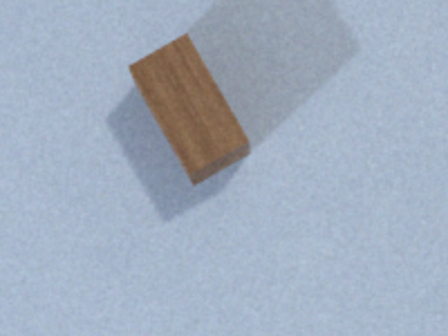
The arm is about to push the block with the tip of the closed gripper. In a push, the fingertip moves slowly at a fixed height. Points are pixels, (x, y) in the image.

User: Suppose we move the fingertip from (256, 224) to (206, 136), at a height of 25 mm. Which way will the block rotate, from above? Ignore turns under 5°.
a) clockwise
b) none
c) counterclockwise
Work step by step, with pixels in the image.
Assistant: In the image, it goes mostly up.
The center of mass is at (190, 111).
The push's line passes through the center of mass.
Pushing up, through the center of mass, slides it with almost no turn.
Answer: b
